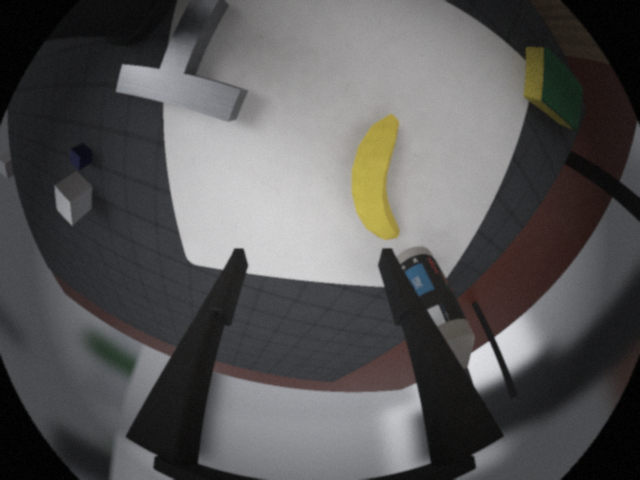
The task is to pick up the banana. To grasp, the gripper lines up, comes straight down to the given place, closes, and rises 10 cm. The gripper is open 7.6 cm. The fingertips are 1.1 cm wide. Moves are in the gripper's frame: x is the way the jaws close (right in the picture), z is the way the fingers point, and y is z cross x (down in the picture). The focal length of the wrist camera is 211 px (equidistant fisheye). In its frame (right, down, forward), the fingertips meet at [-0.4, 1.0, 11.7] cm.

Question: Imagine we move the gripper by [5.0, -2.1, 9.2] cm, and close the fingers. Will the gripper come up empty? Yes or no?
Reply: No
